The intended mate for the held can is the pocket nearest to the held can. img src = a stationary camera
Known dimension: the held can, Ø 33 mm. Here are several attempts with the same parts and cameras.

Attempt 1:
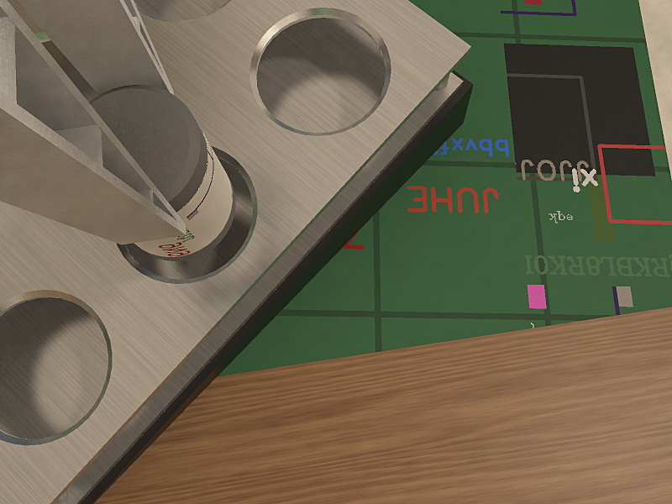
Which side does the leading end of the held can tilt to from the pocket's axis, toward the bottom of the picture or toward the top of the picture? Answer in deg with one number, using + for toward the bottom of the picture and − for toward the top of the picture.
0
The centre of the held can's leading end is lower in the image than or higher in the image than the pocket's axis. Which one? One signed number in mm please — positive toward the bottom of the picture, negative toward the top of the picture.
0.0

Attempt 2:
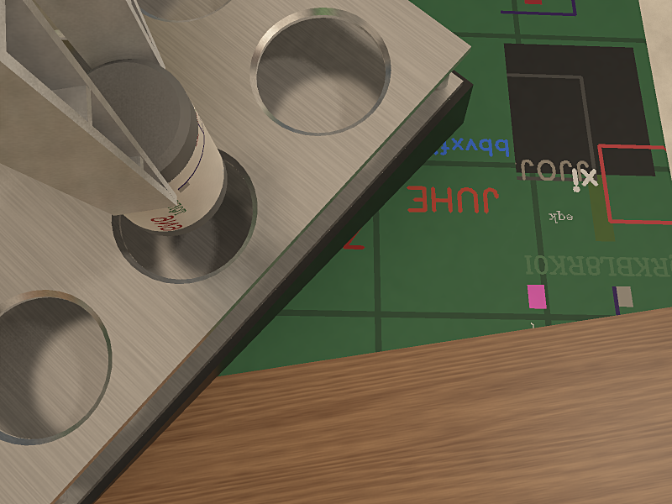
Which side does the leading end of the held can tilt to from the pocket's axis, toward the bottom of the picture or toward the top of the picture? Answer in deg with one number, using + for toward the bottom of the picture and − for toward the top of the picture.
0
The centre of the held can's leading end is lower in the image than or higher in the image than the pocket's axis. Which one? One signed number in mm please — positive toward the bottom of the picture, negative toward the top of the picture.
-8.1

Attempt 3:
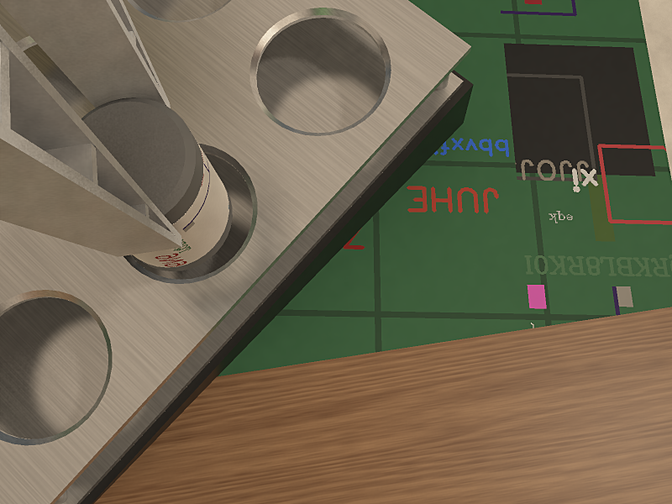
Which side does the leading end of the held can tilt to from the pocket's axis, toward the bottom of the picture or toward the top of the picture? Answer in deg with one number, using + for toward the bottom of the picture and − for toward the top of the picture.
0
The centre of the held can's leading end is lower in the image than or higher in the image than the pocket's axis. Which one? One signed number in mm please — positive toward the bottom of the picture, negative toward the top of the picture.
+2.6

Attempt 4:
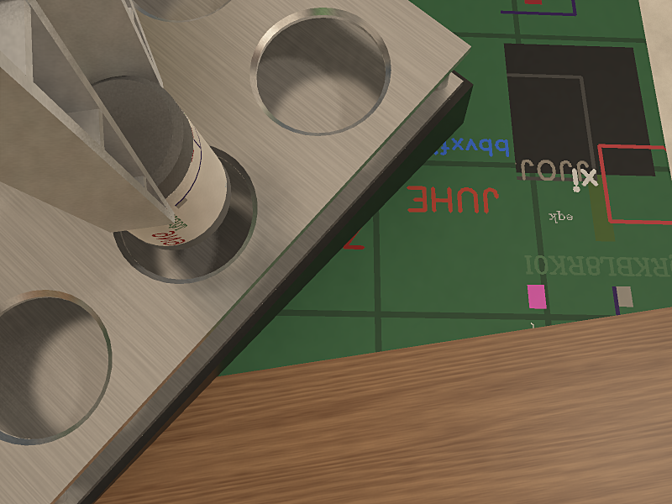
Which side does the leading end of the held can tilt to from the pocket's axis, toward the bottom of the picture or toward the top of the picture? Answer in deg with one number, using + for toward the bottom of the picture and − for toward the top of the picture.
0
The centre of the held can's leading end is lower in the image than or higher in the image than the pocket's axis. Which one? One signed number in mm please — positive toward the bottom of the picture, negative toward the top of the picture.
-3.8

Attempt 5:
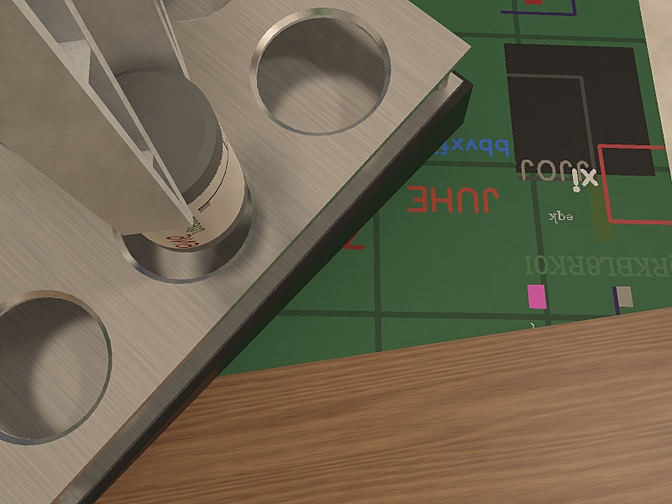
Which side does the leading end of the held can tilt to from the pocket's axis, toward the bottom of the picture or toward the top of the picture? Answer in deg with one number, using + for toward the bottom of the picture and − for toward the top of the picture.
-2
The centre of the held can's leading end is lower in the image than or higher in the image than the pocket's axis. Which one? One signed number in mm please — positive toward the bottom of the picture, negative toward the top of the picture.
-0.3
